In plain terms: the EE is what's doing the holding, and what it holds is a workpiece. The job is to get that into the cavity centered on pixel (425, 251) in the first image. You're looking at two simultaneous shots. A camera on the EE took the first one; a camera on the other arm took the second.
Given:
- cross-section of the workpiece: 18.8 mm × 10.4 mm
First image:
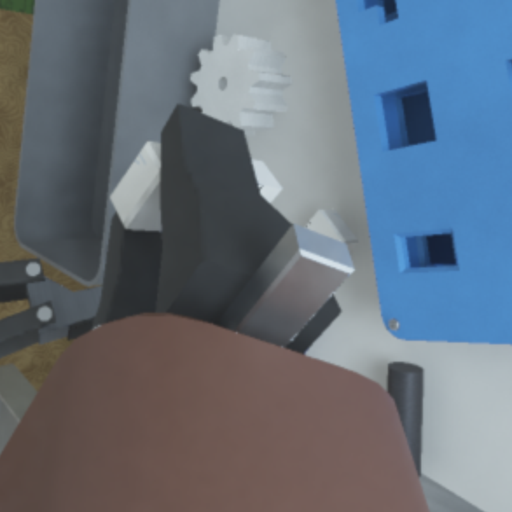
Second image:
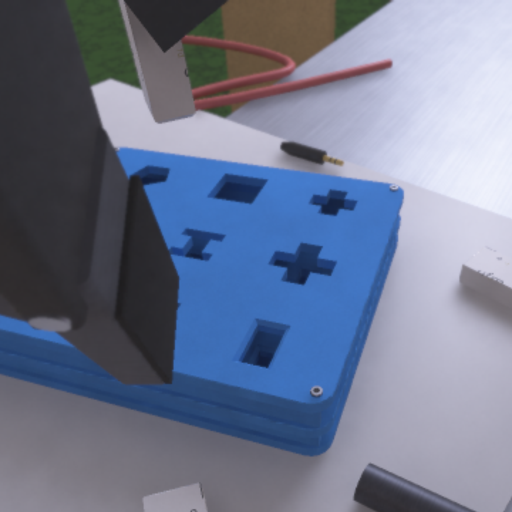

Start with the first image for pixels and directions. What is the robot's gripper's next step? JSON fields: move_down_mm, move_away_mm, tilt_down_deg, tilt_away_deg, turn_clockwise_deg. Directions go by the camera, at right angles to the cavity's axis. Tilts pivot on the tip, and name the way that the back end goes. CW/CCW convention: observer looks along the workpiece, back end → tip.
{"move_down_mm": 20.0, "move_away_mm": -0.8, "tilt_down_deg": 6, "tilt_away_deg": 3, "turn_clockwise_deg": 37}
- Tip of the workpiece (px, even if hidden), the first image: [255, 199]
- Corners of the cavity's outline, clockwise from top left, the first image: [398, 237], [448, 233], [454, 266], [403, 268]
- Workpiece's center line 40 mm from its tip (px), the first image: [142, 185]
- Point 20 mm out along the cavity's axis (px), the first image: [392, 255]
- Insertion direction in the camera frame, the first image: [0.78, 0.04, 0.63]
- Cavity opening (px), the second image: [262, 342]
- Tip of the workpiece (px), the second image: [170, 110]
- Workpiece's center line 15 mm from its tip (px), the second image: [155, 47]
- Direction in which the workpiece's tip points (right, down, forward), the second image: [0.11, 0.75, 0.65]
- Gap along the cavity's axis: 81.0 mm
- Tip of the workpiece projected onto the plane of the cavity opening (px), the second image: [210, 332]
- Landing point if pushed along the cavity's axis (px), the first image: [415, 194]
